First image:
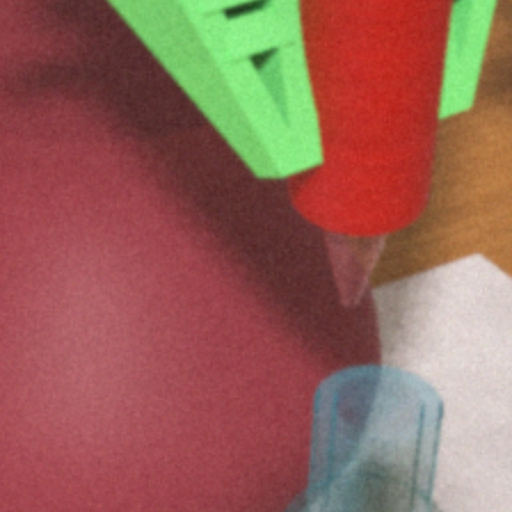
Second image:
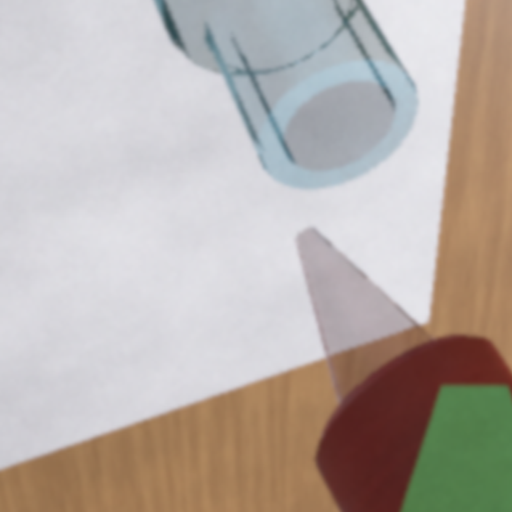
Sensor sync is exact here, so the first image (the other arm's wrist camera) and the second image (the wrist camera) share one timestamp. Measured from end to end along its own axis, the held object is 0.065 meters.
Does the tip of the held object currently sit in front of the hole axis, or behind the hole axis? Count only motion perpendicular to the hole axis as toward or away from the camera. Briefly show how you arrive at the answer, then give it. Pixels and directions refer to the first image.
The first image: tip at (349, 301), hole at (378, 403)
The second image: tip at (305, 235), hole at (340, 126)
Let g be the gap along the axis, d the offset away from the first image's camera, and s the offset to the right in the first image
s ≈ -4.4 mm
In the first image it looks 11.2 mm out along the axis: 0.79 g + 0.61 d + 0.01 s = 11.2
In the second image it looks 6.3 mm out along the axis: 0.76 g - 0.56 d - 0.34 s = 6.3
Solving: g = 10.2 mm, d = 5.2 mm
Final answer: behind
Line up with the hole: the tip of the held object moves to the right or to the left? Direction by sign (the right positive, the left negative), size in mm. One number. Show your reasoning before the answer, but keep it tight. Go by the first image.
Tip at (349, 301), hole at (378, 403)
Gap along the axis ≈ 10.2 mm
Pushed straight in, it lands at (343, 373)
Its miss has a component of 37.5 px to the left
Scale that way ≈ 8.56 px/mm
Offset = 37.5 / 8.56 = 4.4 mm
Final answer: 4.4
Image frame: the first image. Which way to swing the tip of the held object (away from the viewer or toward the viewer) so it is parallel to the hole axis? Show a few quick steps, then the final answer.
If it were straight, the held object would be seen about 56° from end-on
It's seen about 47° from end-on
Its rear end leans 56 - 47 = 9° toward the viewer, so its tip points away from the viewer
Final answer: toward
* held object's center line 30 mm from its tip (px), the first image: (367, 83)
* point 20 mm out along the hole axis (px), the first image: (393, 256)
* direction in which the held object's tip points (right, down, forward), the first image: [-0.04, 0.65, 0.76]
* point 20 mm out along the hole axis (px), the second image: (432, 301)
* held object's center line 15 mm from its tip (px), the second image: (398, 389)
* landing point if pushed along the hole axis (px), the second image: (266, 148)
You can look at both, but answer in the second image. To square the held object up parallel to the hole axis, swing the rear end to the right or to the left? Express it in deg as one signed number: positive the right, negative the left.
-5
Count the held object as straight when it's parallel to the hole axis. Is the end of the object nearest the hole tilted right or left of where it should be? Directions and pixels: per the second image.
left
